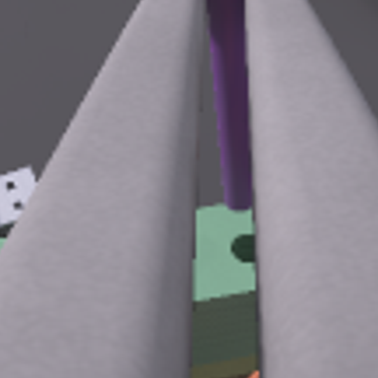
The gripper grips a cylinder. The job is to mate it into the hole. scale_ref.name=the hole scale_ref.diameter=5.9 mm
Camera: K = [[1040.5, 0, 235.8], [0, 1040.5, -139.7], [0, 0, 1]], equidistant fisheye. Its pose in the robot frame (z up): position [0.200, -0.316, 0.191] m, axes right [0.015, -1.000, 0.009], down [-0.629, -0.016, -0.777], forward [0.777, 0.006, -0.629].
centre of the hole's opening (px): [248, 248]
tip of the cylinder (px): [240, 199]
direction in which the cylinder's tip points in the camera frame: [0.04, 0.79, 0.61]
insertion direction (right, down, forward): [-0.01, 0.78, 0.63]
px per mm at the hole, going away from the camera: 4.9
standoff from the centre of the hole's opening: 0.006 m
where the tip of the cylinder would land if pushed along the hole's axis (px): [239, 218]
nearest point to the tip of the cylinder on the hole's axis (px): [248, 229]

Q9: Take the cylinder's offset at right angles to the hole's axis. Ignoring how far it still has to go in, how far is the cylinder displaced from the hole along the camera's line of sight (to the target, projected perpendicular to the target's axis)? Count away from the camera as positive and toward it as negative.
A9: +6 mm

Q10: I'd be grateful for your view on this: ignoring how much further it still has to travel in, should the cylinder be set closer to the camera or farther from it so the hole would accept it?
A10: closer

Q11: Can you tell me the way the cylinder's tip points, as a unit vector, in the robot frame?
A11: [-0.02, -0.05, -1.00]

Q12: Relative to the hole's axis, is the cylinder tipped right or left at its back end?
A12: left

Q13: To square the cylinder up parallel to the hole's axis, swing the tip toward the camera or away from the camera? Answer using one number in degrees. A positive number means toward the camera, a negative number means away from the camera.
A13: -1
